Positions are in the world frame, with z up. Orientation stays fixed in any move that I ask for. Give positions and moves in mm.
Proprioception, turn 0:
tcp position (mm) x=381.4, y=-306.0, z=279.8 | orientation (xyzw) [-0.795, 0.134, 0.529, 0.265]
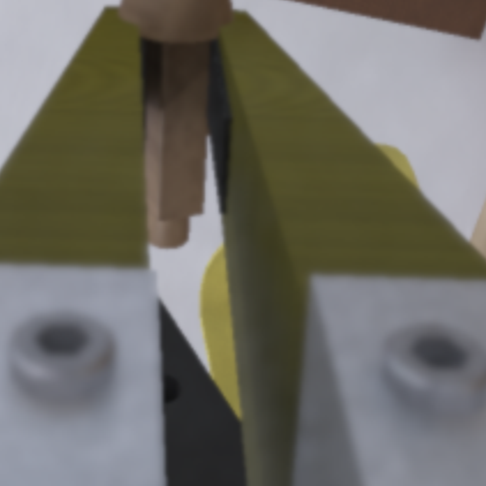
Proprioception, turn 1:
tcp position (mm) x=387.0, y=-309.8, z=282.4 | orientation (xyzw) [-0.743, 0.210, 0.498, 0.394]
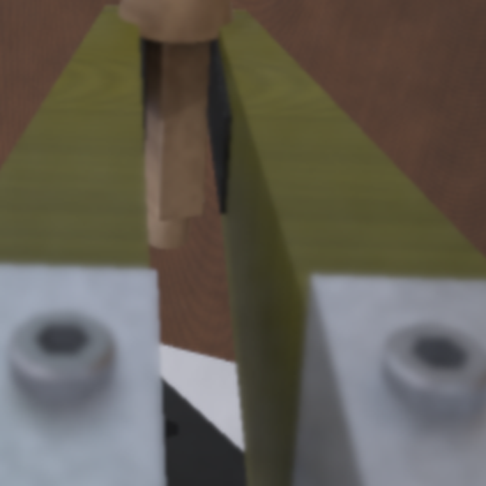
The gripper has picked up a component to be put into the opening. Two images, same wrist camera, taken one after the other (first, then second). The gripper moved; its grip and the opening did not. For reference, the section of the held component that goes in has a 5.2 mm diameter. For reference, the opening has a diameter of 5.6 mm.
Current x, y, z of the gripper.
x=387.0, y=-309.8, z=282.4
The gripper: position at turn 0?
x=381.4, y=-306.0, z=279.8
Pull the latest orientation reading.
[-0.743, 0.210, 0.498, 0.394]
